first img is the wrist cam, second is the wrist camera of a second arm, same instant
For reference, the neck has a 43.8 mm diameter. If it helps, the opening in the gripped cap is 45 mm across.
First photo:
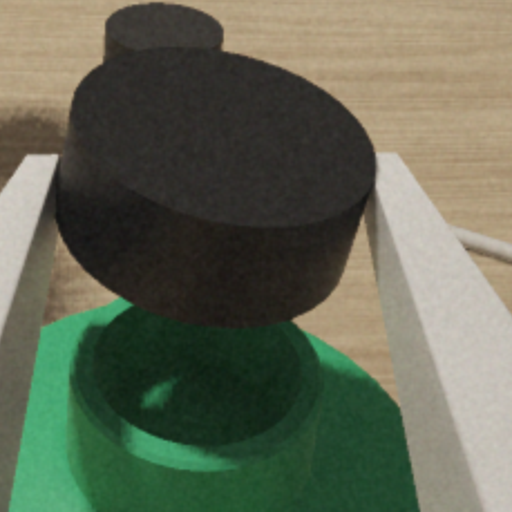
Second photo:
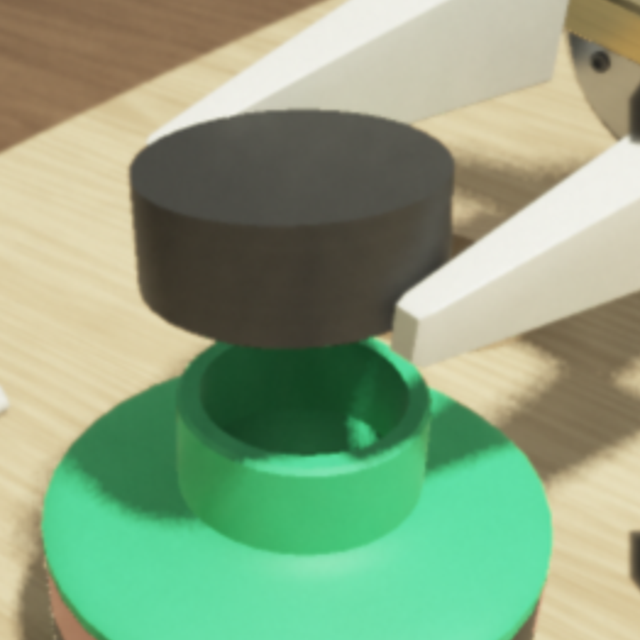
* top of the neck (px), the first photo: (197, 362)
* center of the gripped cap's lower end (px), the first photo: (201, 220)
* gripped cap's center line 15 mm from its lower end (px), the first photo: (220, 146)
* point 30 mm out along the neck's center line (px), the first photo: (213, 218)
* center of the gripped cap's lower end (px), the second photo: (294, 274)
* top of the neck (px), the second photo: (304, 390)
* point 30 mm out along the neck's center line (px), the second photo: (311, 236)
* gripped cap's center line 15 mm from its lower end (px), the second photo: (291, 185)
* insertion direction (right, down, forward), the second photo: [-0.02, 0.80, 0.61]
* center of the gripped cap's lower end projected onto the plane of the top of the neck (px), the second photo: (289, 406)
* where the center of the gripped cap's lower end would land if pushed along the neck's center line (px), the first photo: (189, 341)
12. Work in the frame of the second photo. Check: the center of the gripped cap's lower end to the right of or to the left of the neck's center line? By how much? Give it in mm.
left, 2.4 mm
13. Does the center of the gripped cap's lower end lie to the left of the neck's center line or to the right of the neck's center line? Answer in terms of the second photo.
left
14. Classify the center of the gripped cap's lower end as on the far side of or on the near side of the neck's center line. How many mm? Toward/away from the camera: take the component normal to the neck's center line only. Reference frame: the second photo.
near side, 4.7 mm
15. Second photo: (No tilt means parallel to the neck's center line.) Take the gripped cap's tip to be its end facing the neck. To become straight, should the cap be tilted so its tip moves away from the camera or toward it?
It should be tilted so its tip moves away from the camera.
